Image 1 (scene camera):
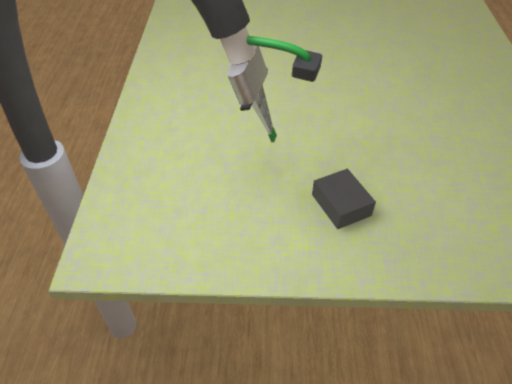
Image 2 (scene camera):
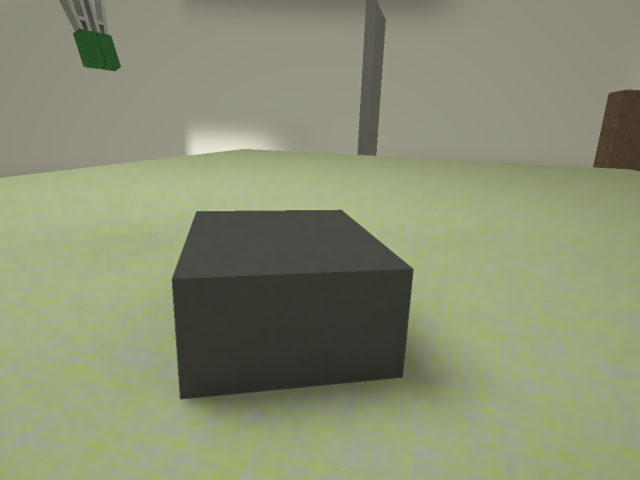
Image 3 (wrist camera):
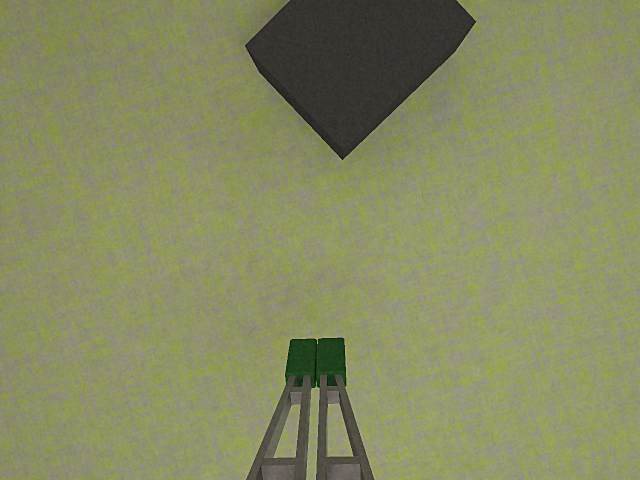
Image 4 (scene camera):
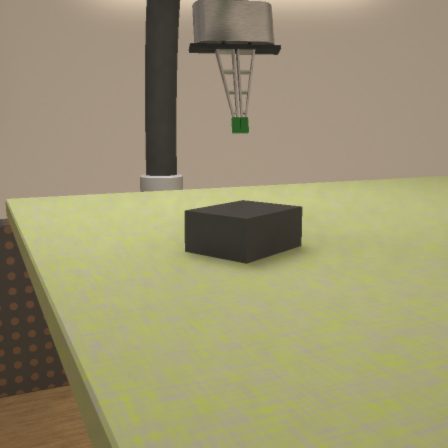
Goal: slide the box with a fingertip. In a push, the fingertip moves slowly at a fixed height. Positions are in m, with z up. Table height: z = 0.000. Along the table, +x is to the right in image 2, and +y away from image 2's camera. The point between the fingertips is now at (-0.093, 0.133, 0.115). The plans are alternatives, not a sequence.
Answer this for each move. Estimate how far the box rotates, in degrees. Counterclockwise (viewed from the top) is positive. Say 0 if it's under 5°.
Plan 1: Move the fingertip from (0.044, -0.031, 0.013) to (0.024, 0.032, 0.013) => 0
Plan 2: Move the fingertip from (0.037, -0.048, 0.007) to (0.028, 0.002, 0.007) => 0
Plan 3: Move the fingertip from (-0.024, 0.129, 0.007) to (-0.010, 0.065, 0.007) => 14
